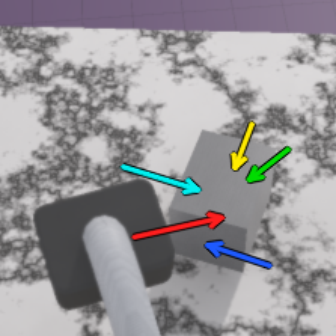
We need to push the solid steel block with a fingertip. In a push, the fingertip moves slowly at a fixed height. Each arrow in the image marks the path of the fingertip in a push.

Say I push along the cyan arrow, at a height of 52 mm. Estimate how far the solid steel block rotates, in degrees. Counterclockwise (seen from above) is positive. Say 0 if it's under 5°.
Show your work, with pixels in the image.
The push goes from (123, 166) to (197, 189).
In the image, it goes mostly right.
The center of mass is at (222, 201). Projected to the push's height, it's at (223, 181).
The push's line passes below the center of mass.
Pushing right, below the center of mass, turns it counterclockwise.
Answer: 30
